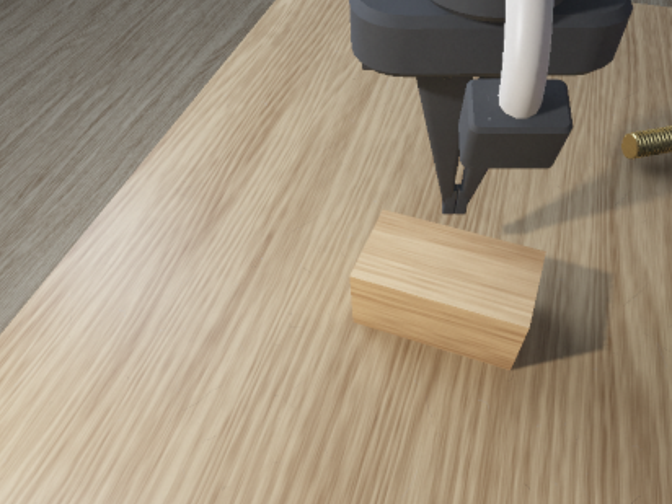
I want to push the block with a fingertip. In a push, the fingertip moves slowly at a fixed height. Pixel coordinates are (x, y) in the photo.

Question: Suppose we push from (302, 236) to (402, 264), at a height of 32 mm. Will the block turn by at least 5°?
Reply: No.
